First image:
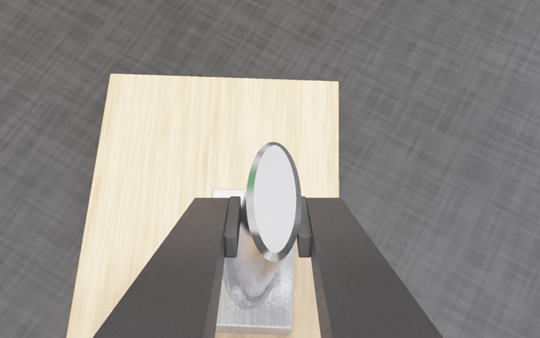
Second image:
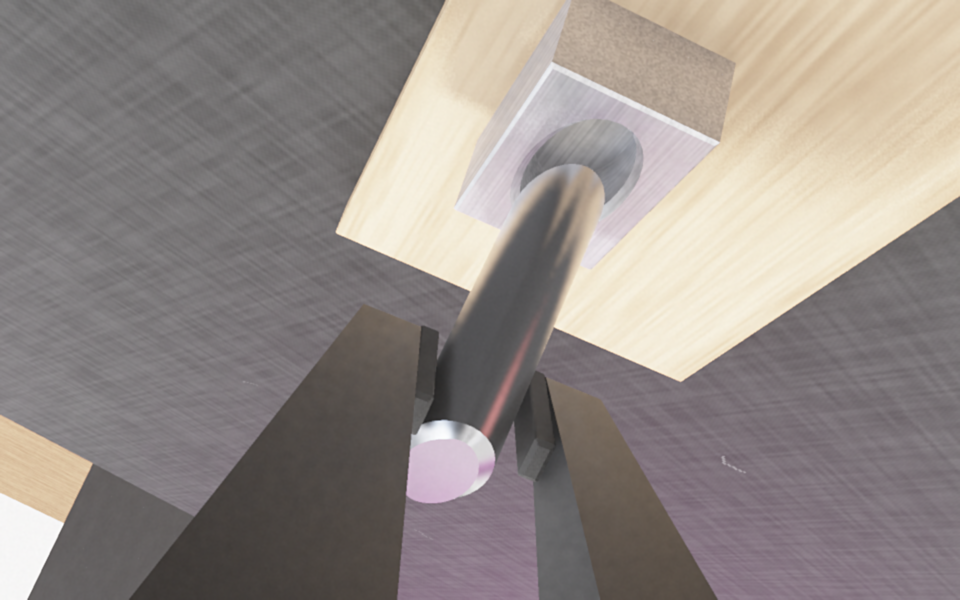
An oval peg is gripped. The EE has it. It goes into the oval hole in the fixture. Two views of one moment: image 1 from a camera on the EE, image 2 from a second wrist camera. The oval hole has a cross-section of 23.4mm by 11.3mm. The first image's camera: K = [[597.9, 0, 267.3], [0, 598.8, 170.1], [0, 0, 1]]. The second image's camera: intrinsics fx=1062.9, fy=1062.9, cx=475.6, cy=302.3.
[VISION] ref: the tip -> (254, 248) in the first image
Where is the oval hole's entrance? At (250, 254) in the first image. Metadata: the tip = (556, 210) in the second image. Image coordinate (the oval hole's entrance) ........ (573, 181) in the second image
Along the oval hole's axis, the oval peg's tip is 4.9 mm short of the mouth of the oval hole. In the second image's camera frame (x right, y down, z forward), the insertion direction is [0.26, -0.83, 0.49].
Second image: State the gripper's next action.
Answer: Swing the oval peg's back end 7° right and 3° farther from the camera, pivoting on its tip. Turn it 2° clockwise, as seen from its back end. Move the oval peg 1.0 mm right. Then guide it straight in.

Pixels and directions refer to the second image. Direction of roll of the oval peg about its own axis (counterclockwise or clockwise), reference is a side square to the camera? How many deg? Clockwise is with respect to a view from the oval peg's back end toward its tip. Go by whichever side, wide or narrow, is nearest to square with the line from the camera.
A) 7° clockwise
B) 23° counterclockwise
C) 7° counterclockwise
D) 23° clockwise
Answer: A
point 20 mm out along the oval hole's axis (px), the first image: (247, 229)
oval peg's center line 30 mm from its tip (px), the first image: (270, 208)
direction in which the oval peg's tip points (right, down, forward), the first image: [-0.12, 0.36, 0.92]
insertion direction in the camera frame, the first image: [0.01, 0.39, 0.92]
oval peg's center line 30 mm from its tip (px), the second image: (459, 421)
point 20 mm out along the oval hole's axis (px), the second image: (533, 321)
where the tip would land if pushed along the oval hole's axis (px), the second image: (565, 178)
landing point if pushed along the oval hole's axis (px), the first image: (254, 254)

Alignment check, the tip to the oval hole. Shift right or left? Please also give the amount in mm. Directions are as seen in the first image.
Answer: left, 1.0 mm

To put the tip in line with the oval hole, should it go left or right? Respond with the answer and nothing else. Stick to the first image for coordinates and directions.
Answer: left
